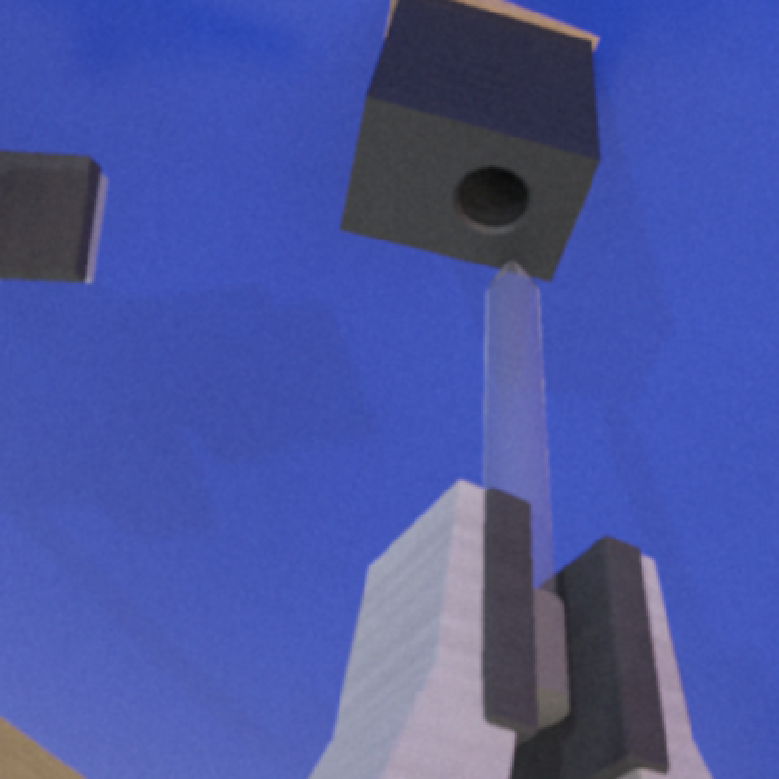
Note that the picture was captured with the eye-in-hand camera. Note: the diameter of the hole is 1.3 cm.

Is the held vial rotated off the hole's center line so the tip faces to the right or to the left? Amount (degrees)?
left, 3 deg

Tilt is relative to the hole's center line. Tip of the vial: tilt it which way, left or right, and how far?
3° to the right

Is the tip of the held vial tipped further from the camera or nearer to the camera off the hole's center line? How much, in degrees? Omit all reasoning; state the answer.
0 deg

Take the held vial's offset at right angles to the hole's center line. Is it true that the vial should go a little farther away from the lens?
No

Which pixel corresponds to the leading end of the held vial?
[512, 265]

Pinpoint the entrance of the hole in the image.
[493, 200]

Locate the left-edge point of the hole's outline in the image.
[457, 198]

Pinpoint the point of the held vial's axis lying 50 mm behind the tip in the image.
[515, 472]

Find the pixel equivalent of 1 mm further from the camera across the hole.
4.6

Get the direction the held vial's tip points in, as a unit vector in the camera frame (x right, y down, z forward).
[-0.03, -0.67, 0.74]

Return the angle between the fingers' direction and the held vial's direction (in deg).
0 deg

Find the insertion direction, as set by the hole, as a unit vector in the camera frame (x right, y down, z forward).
[0.02, -0.67, 0.74]

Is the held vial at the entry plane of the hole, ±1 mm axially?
yes

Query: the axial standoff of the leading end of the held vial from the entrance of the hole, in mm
0 mm

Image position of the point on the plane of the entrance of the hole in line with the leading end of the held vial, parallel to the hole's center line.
[512, 265]
